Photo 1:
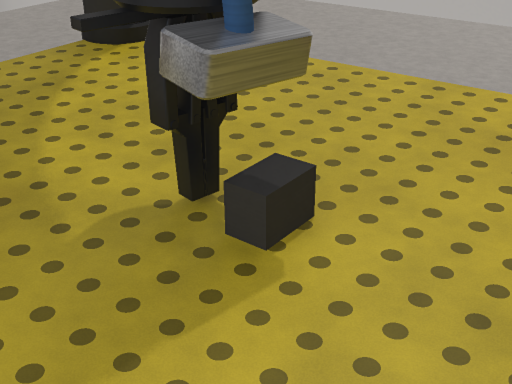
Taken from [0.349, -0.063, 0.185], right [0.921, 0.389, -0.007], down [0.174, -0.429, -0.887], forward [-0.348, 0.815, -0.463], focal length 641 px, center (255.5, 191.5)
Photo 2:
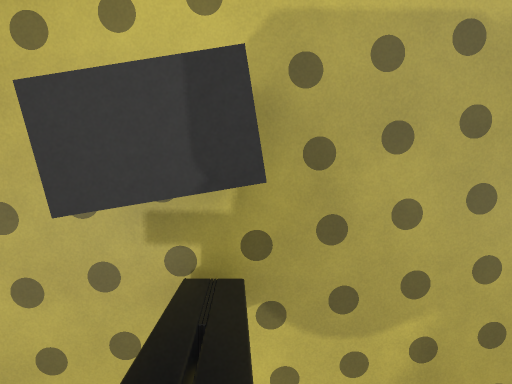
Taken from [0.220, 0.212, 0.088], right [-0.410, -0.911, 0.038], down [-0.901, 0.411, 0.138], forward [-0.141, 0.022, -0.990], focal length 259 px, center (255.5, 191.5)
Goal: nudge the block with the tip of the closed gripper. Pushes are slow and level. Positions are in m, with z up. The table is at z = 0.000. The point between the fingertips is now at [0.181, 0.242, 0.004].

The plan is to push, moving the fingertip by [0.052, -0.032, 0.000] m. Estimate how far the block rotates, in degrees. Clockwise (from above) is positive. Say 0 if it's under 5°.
-34
